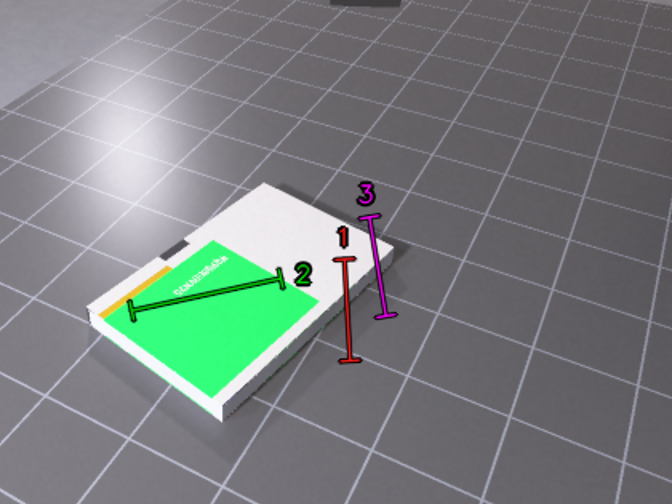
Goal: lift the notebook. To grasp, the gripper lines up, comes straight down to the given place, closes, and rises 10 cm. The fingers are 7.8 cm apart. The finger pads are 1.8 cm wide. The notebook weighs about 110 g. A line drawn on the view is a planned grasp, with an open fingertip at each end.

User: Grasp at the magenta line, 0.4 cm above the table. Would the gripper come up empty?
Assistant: Yes.
